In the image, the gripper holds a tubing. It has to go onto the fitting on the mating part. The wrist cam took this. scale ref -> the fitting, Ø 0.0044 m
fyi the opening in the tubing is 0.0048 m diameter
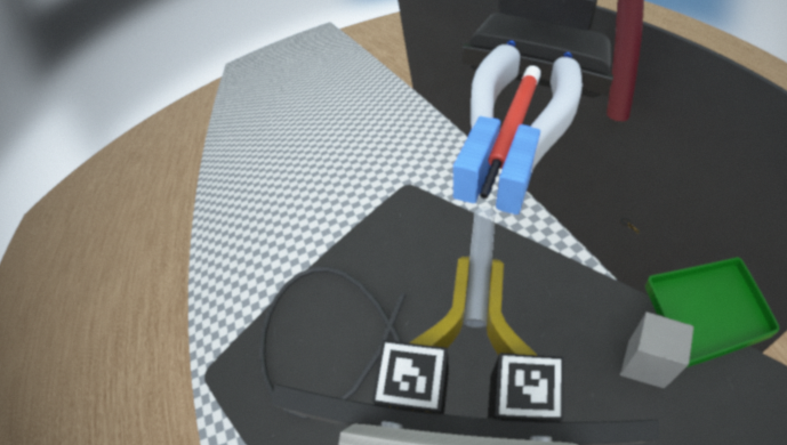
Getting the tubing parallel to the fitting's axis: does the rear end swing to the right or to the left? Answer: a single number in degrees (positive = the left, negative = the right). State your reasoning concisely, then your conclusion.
Leading end at (485, 212)
30 mm back along its center line: (478, 289)
If it were straight, that would be at (458, 284)
The difference has a component of 20.5 px to the right
At about 3.25 px/mm, that's 20.5 / 3.25 = 6.3 mm
Its rear end leans asin(6.3 / 30) = 12° that way, so its leading end points to the left
Answer: 12
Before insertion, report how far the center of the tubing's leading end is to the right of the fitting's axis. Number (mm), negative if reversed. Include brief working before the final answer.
Leading end at (485, 212), fitting at (483, 196)
Gap along the axis ≈ 8.7 mm
Pushed straight on, it lands at (491, 195)
Its miss has a component of 6.9 px to the right
Scale that way ≈ 2.72 px/mm
Offset = 6.9 / 2.72 = 2.5 mm
Answer: 2.5
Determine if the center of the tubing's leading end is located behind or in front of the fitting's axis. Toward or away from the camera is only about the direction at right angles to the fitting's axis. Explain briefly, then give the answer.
Leading end at (485, 212), fitting at (483, 196)
Gap along the axis ≈ 8.7 mm
Pushed straight on, it lands at (491, 195)
Its miss has a component of 3.8 px toward the viewer
Scale that way ≈ 1.79 px/mm
Offset = 3.8 / 1.79 = 2.1 mm
Answer: in front
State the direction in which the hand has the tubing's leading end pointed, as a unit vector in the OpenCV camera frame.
[0.08, -0.83, 0.55]
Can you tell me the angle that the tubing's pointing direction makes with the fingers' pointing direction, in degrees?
0°
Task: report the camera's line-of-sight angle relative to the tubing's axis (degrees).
52°
